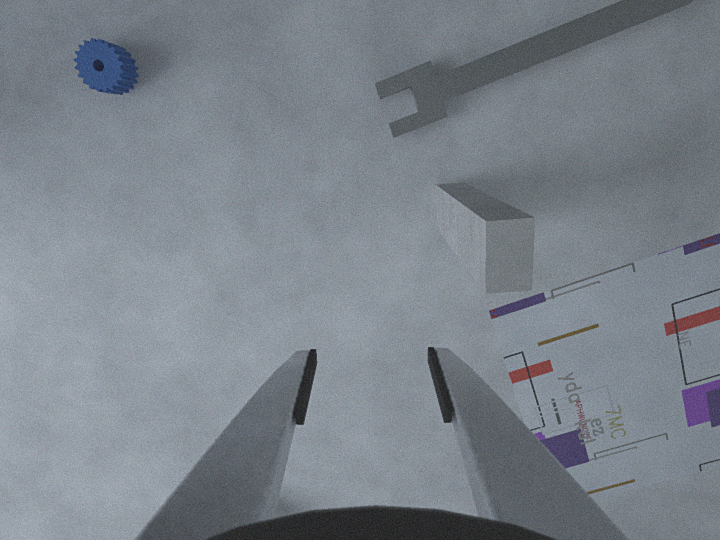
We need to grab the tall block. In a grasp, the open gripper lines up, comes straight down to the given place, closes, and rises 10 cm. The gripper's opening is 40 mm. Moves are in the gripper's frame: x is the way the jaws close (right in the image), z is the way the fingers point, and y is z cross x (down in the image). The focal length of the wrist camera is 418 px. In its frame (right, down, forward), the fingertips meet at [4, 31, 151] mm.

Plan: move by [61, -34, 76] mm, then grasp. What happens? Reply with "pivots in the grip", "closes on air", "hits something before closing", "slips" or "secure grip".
secure grip
